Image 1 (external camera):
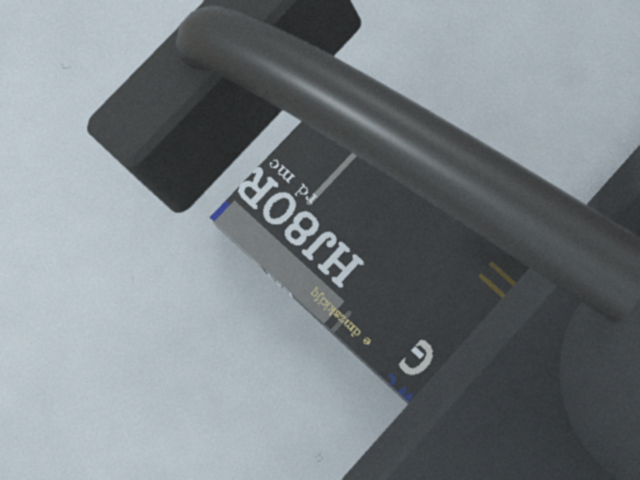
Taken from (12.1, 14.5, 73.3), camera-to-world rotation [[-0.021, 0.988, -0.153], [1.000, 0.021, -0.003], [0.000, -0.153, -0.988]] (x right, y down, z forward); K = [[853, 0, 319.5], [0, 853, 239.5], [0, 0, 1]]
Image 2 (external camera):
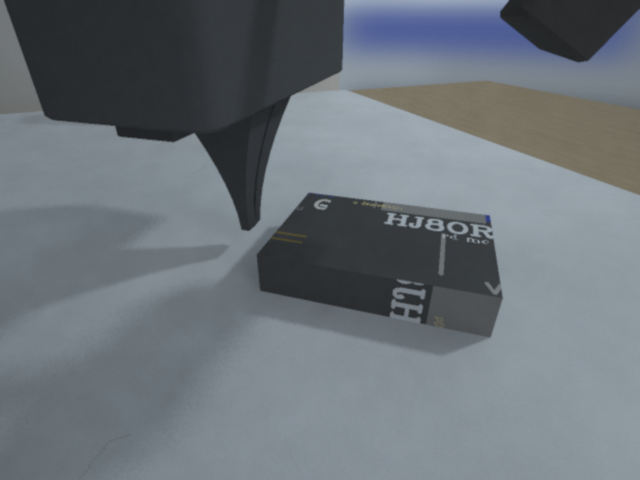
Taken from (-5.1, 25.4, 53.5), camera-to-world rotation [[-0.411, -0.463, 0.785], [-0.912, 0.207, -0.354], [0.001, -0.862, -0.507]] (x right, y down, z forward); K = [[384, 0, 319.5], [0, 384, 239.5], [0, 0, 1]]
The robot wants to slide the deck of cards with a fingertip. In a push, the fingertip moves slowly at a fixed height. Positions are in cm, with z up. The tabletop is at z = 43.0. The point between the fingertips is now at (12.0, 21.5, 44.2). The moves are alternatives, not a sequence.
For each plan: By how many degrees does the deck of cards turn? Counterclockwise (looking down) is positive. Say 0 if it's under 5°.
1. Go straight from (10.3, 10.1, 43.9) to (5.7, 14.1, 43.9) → -31
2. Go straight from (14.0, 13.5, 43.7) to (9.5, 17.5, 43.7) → 23
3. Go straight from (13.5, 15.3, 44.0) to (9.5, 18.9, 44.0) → 33
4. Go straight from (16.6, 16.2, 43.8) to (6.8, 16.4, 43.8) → 11
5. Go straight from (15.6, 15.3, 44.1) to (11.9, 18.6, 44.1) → 17
